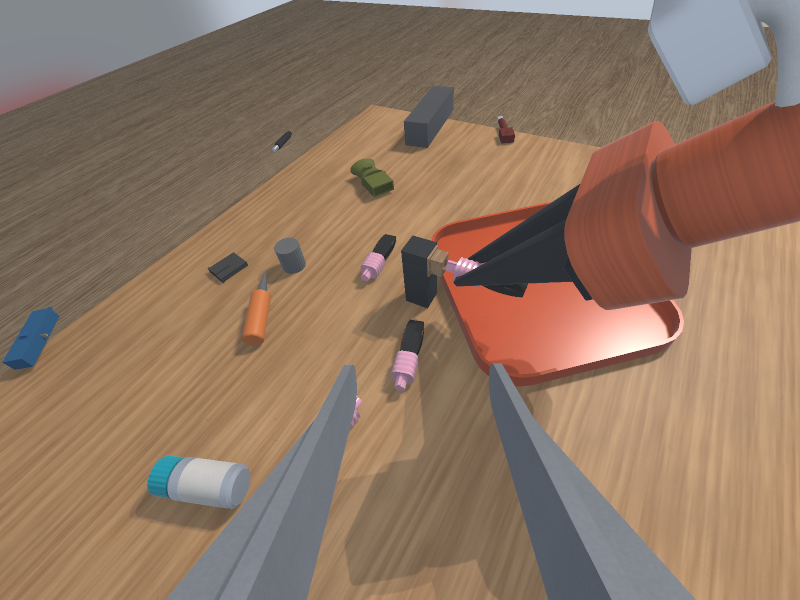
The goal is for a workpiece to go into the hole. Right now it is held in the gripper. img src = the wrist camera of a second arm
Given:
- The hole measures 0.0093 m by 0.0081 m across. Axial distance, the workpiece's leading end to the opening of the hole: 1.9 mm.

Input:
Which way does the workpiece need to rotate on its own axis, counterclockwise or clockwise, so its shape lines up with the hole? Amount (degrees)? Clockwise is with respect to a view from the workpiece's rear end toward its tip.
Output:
Hard to tell from this view: probably between 4° clockwise and 34° counterclockwise. A closer look or another angle would help.
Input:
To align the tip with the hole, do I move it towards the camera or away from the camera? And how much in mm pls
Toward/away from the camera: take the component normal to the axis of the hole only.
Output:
Unclear from this view: somewhere between 10 mm towards and 2 mm away. A closer look or another angle would help.
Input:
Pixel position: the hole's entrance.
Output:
(445, 264)
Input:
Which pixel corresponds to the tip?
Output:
(447, 265)
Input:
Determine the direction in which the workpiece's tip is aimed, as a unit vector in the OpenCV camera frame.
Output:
[-0.88, -0.32, 0.36]
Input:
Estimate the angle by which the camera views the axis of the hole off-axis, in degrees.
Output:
74°
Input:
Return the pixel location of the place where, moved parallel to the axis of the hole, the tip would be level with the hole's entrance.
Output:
(445, 264)
